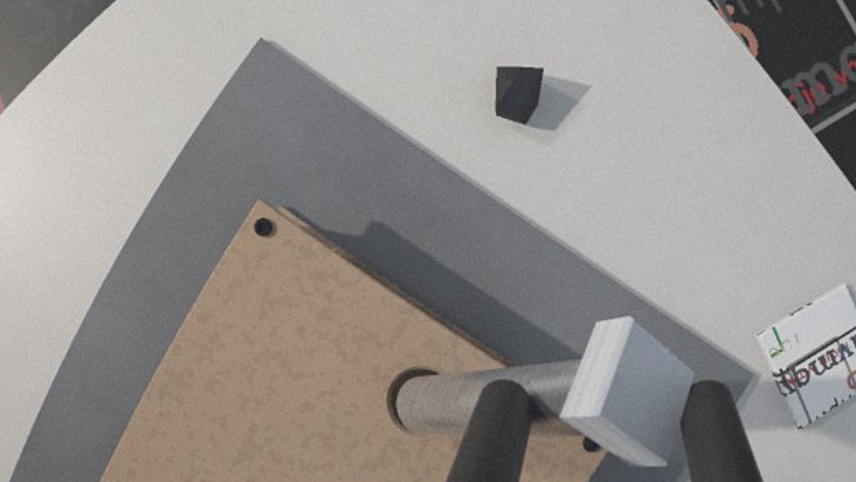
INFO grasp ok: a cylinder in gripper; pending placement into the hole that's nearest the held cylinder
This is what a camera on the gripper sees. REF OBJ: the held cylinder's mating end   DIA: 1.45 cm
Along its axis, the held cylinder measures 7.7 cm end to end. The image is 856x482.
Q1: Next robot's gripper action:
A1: Swing the cylinder's tail end 33° left and 10° down in the image, pivoting on its leading end. Then slide it straight in.

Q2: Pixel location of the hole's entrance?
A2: (422, 402)

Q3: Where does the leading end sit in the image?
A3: (421, 405)

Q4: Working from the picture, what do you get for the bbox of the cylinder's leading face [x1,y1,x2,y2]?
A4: [396, 376, 445, 433]

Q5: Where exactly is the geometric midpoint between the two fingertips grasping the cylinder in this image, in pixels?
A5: (605, 410)

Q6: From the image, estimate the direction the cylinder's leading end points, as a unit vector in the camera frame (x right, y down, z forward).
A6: [-0.71, 0.21, 0.68]

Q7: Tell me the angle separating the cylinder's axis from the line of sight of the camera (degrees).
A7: 30°

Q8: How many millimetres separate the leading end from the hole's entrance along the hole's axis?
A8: Hard to tell when looking along the axis: about 0 to 16 mm. A side view would help.

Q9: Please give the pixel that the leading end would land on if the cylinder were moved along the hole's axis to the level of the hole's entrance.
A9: (422, 400)
